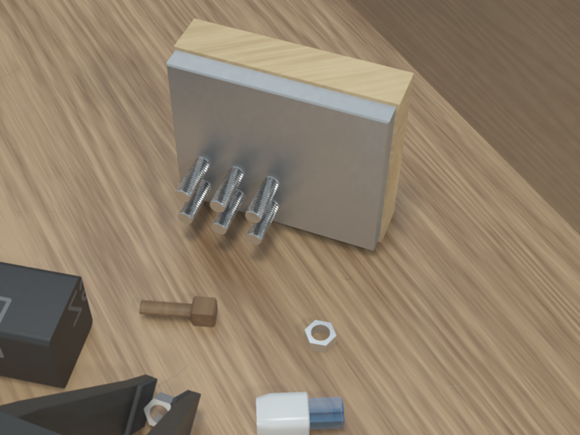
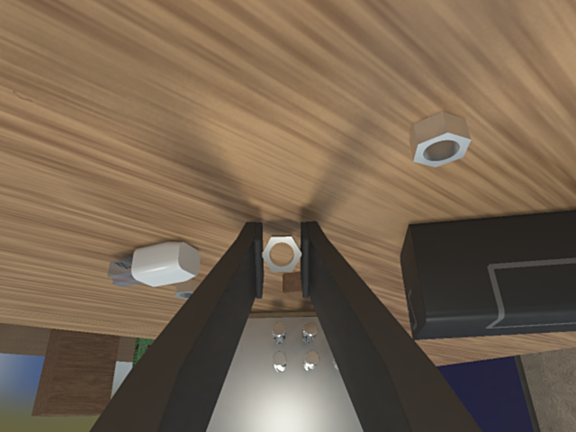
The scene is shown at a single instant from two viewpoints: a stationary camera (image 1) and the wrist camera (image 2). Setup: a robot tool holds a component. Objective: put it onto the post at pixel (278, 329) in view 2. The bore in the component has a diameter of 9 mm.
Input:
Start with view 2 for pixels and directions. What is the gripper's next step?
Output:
Tilt the component's back end 32 degrees up in the image, pivoting on its leading end. Shift the component 2.2 mm left and 9.3 mm down in the image. Then slide it straight on.
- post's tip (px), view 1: (253, 239)
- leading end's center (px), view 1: (165, 407)
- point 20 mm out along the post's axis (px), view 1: (236, 270)
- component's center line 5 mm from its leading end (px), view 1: (161, 412)
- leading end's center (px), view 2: (282, 251)
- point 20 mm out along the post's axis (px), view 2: (278, 320)
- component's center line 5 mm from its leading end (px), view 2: (281, 253)
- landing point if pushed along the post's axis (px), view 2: (282, 312)
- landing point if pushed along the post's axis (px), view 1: (248, 250)
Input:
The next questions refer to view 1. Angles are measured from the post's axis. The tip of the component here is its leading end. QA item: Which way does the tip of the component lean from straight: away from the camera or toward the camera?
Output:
The tip leans 31° away from the camera.
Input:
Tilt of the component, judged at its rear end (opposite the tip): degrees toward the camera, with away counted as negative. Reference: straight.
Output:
31°
